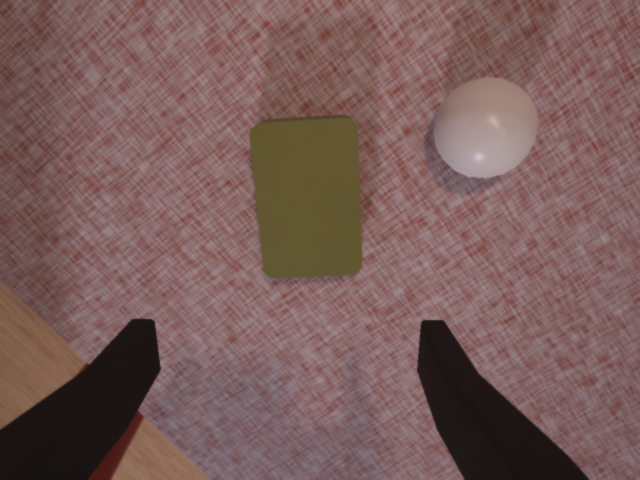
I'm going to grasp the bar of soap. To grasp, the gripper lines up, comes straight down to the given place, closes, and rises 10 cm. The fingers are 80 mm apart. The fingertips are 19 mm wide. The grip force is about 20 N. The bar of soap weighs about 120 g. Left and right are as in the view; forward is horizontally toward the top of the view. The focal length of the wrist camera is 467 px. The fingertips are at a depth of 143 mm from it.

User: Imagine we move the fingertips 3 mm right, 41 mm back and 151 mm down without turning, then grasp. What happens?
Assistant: It slips out as the fingers close.

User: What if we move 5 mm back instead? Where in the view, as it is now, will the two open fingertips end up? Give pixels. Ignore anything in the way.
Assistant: (159, 360) and (417, 361)

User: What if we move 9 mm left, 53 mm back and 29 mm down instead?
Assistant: (173, 422) and (372, 423)

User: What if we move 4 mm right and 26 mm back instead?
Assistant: (179, 417) and (425, 418)

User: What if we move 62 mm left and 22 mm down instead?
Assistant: (1, 312) and (229, 313)
